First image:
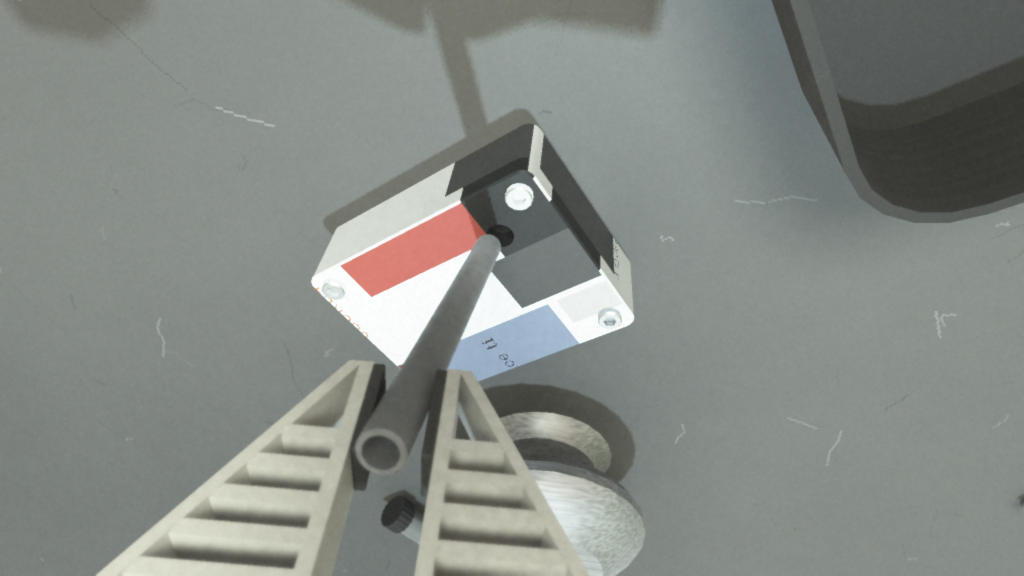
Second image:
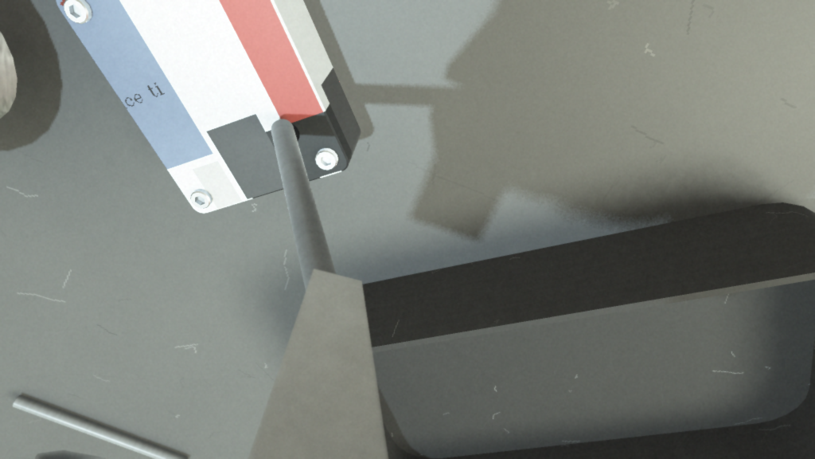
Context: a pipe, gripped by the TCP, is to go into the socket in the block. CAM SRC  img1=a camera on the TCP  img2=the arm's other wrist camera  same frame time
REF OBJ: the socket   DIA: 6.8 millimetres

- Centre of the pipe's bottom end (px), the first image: (488,246)
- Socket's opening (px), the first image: (500,236)
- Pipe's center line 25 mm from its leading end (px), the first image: (471,279)
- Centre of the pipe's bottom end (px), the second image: (282,129)
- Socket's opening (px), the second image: (288,133)
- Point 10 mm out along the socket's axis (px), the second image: (277,148)
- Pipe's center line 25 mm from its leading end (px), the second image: (293,175)
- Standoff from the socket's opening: 3.2 mm
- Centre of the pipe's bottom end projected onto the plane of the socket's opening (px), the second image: (285,124)
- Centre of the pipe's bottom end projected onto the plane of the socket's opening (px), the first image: (489,238)
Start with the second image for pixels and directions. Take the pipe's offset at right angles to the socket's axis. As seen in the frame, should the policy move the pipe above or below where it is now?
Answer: Below
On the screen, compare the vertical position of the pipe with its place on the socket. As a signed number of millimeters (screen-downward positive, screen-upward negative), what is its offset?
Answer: -2.7 mm
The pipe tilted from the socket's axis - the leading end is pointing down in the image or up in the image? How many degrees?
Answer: 3.6° up
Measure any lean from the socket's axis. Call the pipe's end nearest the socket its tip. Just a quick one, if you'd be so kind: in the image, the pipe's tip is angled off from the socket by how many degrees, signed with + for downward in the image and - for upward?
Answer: -3.6°
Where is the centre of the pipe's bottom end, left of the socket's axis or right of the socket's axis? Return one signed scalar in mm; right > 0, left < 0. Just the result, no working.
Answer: -0.4
